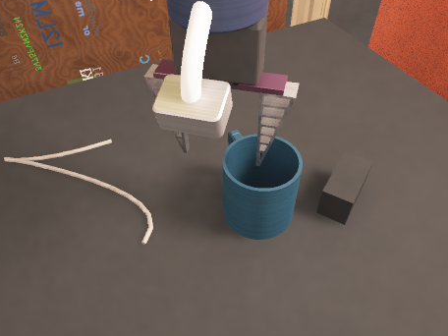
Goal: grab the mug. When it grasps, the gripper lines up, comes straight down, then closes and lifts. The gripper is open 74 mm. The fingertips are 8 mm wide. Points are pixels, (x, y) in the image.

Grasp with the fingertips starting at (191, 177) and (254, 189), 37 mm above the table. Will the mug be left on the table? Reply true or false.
false
